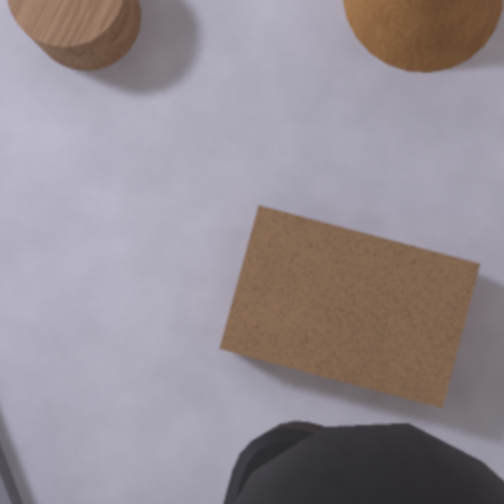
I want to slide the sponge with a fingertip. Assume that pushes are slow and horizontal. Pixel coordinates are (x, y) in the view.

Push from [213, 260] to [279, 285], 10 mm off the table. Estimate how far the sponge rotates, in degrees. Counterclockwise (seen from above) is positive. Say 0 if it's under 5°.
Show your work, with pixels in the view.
In the view, it goes mostly right.
The center of mass is at [350, 308].
The push's line passes through the center of mass.
Pushing right, through the center of mass, slides it with almost no turn.
Answer: 0
